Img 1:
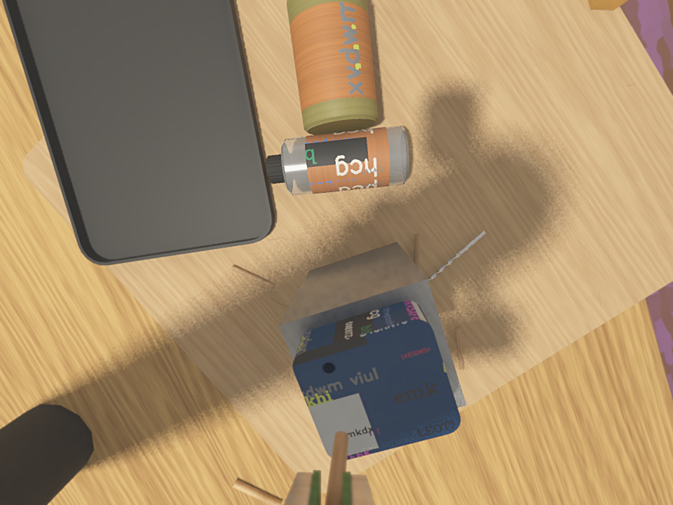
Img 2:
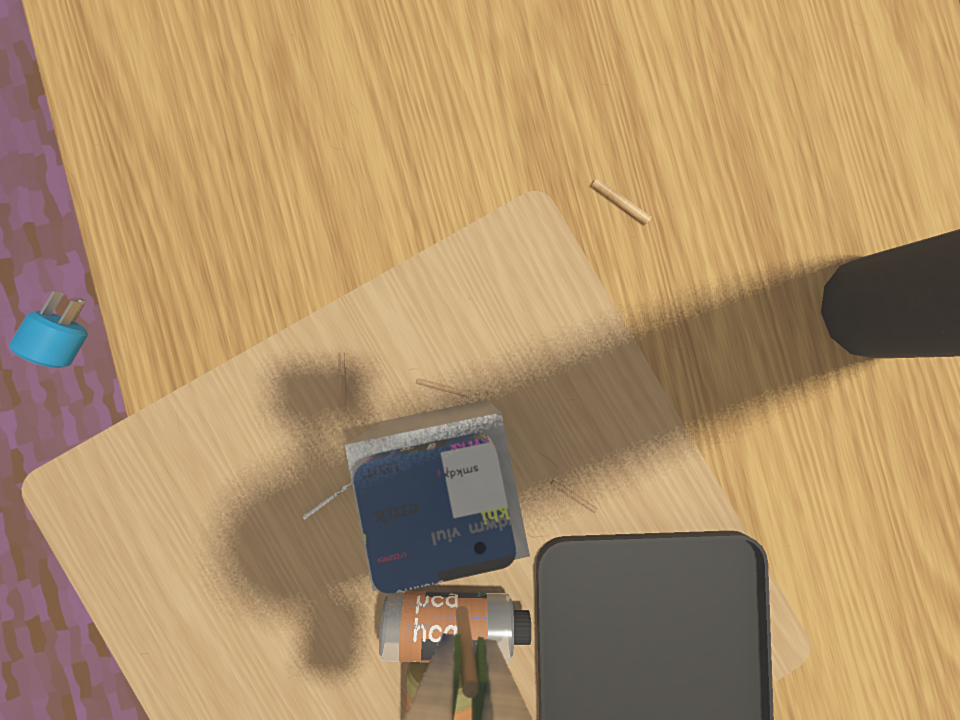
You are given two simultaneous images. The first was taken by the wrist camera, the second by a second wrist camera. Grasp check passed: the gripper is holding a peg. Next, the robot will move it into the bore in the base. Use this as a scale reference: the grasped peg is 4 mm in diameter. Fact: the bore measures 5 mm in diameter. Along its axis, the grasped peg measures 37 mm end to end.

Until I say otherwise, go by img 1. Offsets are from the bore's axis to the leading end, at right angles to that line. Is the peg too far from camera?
No
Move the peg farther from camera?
Yes
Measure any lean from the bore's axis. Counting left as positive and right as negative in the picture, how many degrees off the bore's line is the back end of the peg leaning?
3°
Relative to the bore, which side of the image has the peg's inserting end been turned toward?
Right
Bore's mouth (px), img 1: (328,368)
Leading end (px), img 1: (341,437)
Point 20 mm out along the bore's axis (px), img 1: (324,399)
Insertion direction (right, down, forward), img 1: [0.05, -0.19, 0.98]
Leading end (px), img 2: (461,612)
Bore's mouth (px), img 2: (479,548)
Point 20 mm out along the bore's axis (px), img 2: (482,569)
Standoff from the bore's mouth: 42.5 mm
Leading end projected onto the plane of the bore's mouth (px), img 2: (461,558)
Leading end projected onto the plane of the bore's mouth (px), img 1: (345,358)
